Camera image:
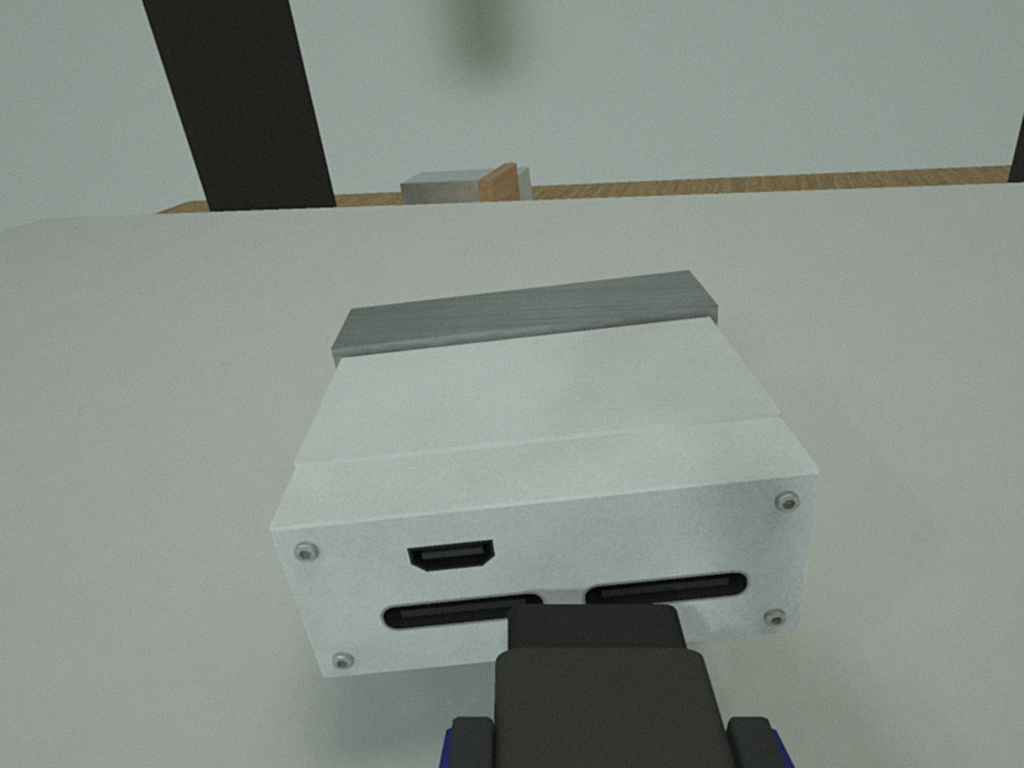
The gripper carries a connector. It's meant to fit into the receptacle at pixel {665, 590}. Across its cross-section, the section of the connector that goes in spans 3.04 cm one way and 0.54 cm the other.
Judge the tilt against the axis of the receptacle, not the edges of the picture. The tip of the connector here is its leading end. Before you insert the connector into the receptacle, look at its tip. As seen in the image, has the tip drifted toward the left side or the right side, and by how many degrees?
The right side, 2 degrees
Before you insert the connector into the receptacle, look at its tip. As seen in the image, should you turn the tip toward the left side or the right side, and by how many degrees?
The left side, 2 degrees
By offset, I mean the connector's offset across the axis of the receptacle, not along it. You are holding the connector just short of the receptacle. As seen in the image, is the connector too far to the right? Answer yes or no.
No
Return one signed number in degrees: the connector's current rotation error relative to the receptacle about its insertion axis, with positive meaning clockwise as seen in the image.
6
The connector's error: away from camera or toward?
Toward the camera.
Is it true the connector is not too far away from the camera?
Yes
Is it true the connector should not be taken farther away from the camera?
No
